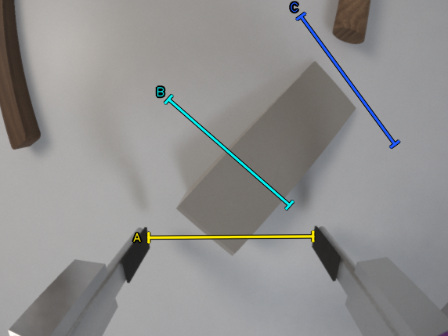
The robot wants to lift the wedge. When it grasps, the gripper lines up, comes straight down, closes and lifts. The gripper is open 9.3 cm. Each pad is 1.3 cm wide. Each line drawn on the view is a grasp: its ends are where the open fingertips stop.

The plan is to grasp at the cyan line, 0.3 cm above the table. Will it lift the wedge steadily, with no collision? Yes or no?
Yes
